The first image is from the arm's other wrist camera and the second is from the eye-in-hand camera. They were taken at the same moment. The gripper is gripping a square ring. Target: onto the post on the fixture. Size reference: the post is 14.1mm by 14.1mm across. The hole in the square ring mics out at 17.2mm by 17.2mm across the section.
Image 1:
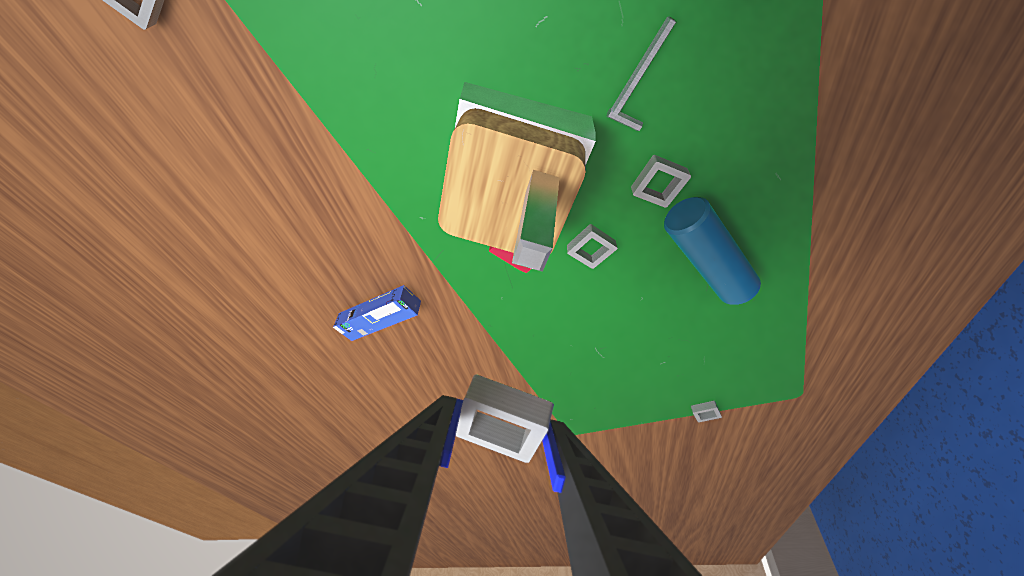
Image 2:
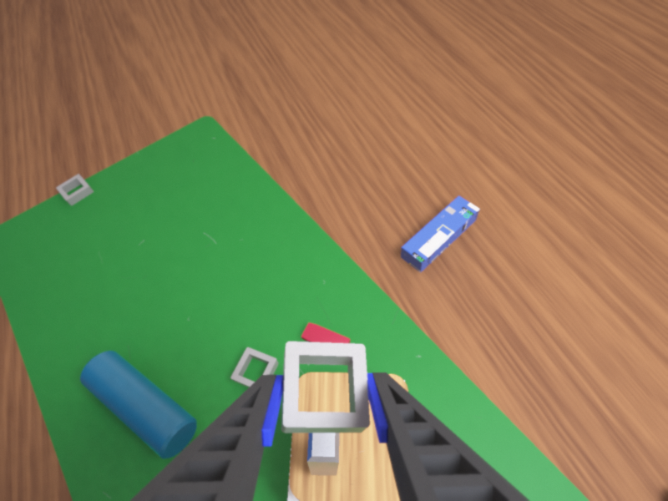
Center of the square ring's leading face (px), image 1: (506, 408)
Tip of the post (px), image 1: (531, 258)
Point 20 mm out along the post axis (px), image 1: (526, 292)
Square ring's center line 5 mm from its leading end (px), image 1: (501, 421)
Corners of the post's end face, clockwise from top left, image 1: (523, 246), (546, 253), (539, 270), (516, 264)
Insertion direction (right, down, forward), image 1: [0.13, -0.70, 0.71]
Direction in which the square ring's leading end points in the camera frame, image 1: [0.27, -0.66, 0.70]
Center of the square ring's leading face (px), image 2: (322, 390)
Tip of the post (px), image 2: (323, 444)
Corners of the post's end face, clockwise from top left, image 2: (312, 431), (335, 432), (334, 456), (311, 456)
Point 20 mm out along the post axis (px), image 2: (323, 436)
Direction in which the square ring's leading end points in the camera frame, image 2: [-0.16, 0.54, 0.83]
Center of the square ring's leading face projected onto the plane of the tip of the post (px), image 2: (323, 430)
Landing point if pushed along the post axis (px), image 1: (527, 268)
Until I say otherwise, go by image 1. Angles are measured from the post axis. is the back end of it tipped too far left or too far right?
left
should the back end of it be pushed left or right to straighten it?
right
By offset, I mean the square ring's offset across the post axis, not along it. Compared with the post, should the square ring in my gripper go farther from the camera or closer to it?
It should go closer to the camera.
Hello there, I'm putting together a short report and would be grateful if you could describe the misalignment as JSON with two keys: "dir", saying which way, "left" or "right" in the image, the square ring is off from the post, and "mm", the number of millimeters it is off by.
{"dir": "left", "mm": 0.9}
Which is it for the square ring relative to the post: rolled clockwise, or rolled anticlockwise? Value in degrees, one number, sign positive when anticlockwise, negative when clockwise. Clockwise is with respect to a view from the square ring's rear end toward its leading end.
3
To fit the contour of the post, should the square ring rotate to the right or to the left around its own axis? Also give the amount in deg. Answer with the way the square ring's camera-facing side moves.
Right, 3 degrees
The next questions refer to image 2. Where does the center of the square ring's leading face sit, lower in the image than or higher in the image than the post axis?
Higher
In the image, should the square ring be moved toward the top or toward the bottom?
Bottom
